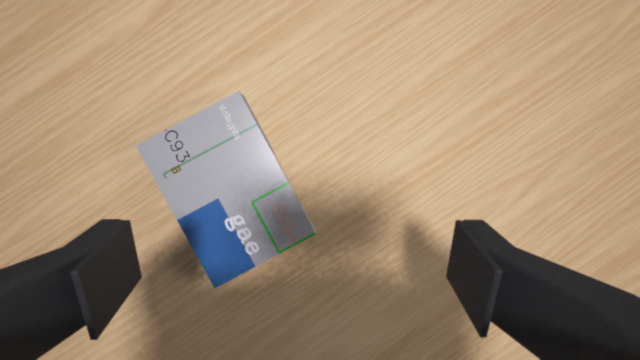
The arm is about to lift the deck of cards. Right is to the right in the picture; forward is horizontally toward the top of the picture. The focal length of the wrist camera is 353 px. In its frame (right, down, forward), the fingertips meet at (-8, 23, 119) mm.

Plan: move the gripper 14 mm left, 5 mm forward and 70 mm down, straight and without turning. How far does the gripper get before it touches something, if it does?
All the way
